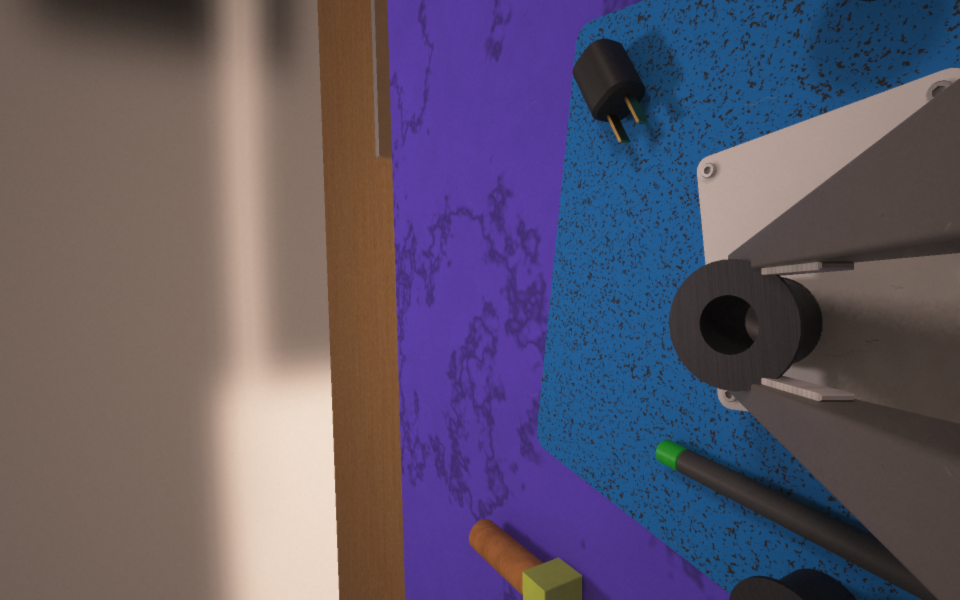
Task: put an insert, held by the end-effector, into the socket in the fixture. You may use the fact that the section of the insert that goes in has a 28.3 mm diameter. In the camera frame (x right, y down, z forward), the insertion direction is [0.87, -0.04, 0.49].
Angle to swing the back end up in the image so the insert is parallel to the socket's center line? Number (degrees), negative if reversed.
-1
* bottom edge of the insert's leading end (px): (779, 366)
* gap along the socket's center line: 3.5 mm
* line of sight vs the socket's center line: 30°
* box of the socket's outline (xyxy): [733, 276, 823, 364]
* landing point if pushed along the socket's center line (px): (778, 321)
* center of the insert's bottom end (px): (772, 322)
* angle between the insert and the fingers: 54°
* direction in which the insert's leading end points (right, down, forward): [0.81, 0.00, 0.58]
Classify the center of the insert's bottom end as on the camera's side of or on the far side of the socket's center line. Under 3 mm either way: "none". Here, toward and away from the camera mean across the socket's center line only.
none
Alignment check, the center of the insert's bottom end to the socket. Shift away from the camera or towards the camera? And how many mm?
1.2 mm away
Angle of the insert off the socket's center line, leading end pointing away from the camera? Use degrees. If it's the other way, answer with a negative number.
6
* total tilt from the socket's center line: 7°
